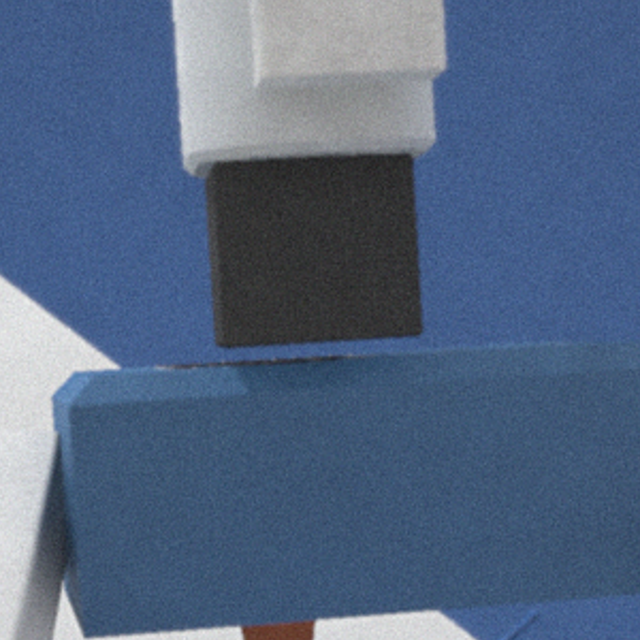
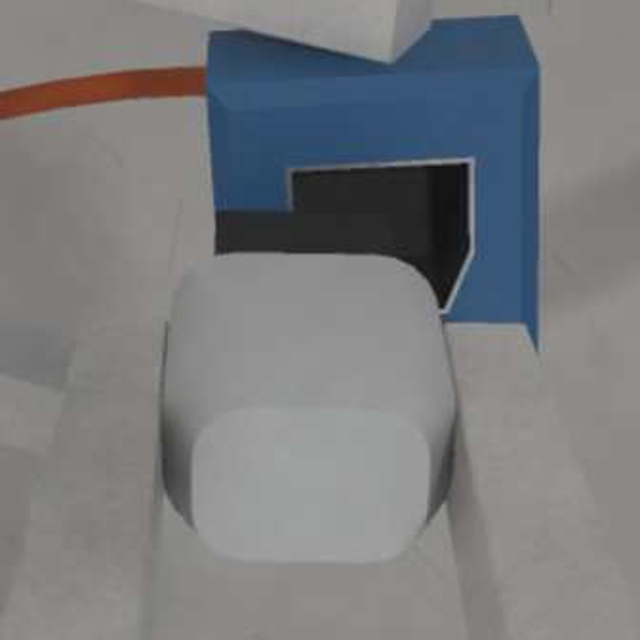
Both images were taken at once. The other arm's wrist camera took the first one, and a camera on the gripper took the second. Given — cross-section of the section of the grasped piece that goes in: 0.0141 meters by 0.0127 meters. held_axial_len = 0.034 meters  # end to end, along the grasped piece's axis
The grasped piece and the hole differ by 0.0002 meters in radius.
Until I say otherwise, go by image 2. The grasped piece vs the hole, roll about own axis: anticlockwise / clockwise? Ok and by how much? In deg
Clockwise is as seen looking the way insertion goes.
Clockwise, 4°

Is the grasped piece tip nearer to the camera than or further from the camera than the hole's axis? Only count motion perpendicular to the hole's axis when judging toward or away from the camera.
Further

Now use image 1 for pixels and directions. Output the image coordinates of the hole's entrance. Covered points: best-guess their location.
(261, 362)

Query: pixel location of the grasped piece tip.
(316, 342)

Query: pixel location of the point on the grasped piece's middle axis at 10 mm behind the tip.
(307, 187)

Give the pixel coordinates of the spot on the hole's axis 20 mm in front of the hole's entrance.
(243, 65)

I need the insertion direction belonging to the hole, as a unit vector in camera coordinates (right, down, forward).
[0.06, 1.00, 0.06]

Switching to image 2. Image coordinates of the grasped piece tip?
(299, 281)

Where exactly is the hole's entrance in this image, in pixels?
(382, 240)

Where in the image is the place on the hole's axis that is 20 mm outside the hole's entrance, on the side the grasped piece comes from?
(397, 347)

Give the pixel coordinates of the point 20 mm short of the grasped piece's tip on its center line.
(305, 391)

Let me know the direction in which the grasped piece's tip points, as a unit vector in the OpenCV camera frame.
[0.00, -0.44, 0.90]

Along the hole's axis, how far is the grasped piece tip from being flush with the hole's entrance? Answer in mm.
1.2 mm

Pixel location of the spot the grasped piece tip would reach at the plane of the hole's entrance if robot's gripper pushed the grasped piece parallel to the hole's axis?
(299, 275)

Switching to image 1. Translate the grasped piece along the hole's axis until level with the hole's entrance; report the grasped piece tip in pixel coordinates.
(317, 360)
